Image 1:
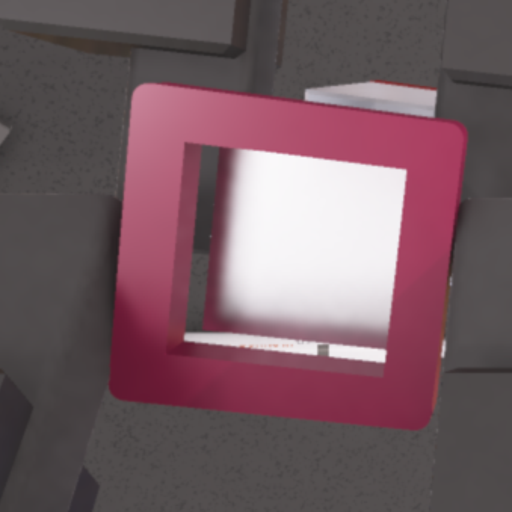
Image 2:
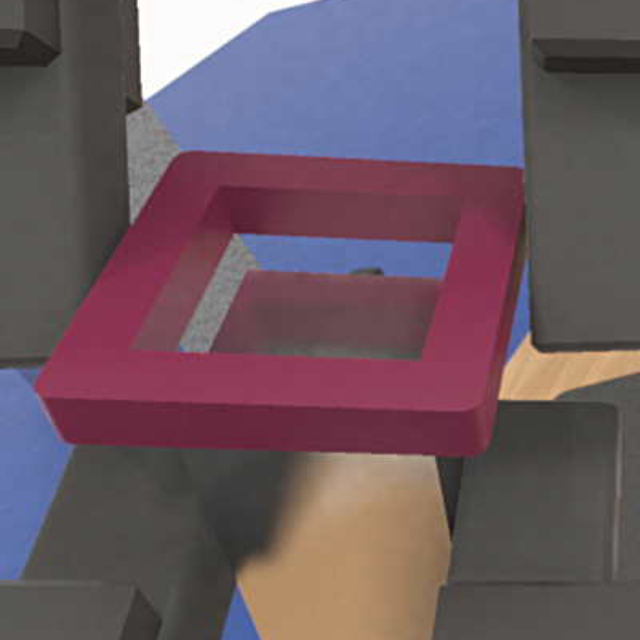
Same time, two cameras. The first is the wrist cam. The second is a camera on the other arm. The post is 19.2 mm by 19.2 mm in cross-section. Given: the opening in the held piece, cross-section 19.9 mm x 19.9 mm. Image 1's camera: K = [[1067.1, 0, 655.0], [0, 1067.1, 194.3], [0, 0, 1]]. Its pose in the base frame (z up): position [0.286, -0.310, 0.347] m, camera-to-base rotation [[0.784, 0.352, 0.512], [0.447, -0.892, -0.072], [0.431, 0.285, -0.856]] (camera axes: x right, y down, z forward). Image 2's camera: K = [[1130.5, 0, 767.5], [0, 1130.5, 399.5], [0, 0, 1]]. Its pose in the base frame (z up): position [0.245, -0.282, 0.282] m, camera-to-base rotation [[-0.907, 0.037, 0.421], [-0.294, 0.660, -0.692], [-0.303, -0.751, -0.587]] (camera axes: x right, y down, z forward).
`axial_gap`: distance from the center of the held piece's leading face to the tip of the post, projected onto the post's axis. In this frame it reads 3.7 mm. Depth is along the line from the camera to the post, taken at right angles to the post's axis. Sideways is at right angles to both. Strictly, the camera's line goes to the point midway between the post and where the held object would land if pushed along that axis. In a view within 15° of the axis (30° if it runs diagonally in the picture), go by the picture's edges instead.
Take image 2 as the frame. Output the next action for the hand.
It's lined up and straight, so push it straight on.

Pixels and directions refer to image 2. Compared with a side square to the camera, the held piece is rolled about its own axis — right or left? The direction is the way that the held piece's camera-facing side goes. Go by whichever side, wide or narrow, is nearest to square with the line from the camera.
left

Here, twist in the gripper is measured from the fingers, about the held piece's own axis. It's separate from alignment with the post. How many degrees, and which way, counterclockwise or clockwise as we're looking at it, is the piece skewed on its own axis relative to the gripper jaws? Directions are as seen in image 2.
6.8 degrees clockwise

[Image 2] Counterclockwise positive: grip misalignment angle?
-6.8°
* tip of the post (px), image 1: (309, 248)
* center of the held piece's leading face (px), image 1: (298, 252)
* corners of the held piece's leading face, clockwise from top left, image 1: (154, 80), (469, 122), (434, 415), (128, 383)
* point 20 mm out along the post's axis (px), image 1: (252, 290)
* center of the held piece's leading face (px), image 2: (325, 315)
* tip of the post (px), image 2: (333, 348)
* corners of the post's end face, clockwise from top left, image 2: (247, 269), (470, 279), (431, 438), (171, 429)
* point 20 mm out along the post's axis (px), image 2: (277, 135)
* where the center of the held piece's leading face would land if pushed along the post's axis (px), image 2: (334, 350)
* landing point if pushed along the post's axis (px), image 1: (307, 246)

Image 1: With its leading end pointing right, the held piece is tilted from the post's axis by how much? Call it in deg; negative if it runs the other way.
0.0

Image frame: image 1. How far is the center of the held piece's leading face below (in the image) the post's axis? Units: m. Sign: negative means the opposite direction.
-0.0002
